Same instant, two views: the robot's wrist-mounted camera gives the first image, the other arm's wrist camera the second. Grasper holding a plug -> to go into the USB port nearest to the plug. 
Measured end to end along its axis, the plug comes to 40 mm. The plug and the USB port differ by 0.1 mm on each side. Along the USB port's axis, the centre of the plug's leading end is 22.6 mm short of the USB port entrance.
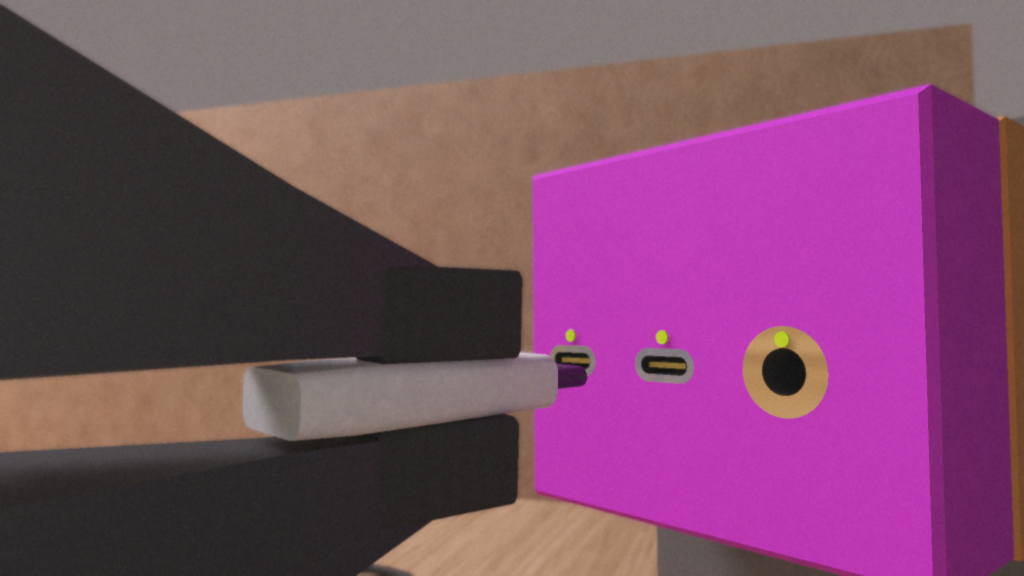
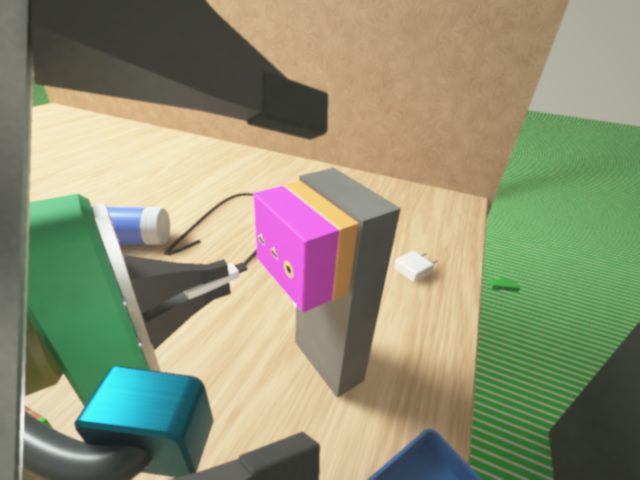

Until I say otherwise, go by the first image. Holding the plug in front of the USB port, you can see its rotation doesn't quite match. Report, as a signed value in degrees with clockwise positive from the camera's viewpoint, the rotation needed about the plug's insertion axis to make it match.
-3 degrees

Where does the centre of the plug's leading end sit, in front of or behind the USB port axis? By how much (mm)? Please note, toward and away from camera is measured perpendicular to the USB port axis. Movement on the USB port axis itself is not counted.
in front, 1.8 mm

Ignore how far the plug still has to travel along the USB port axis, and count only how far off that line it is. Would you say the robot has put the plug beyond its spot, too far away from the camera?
No

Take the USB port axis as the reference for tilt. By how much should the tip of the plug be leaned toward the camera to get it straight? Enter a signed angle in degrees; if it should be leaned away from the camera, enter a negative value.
6°

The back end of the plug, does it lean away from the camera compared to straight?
No

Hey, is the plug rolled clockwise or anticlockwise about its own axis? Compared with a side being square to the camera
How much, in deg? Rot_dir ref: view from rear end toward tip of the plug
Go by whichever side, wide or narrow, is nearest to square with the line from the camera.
clockwise, 10°

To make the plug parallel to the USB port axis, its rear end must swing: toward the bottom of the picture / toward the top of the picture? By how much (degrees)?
up, 1°
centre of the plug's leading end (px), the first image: [562, 374]
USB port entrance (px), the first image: [663, 365]
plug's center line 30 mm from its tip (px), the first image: [363, 393]
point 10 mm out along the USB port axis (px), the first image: [618, 368]
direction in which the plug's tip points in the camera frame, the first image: [0.69, 0.02, 0.72]
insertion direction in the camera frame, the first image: [0.76, 0.02, 0.65]
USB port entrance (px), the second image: [274, 254]
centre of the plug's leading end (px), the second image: [244, 266]
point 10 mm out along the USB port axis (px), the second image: [261, 258]
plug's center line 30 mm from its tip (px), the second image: [200, 284]
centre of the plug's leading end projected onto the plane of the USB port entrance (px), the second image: [275, 255]
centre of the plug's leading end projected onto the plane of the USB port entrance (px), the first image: [673, 365]

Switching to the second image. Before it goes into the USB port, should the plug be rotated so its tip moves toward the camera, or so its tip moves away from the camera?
It should be rotated so its tip moves toward the camera.

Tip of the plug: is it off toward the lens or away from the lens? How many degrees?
Away from the lens, 4°
